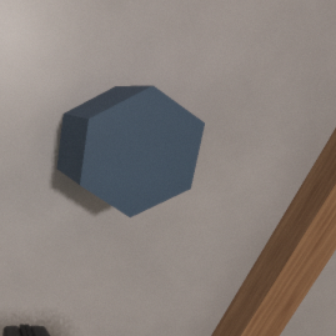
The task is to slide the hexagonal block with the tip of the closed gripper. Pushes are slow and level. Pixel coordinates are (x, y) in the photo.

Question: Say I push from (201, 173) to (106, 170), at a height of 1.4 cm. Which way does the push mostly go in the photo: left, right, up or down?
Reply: left

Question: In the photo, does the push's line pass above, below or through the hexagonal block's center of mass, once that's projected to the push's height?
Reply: Below it

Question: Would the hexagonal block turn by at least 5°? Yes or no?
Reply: Yes
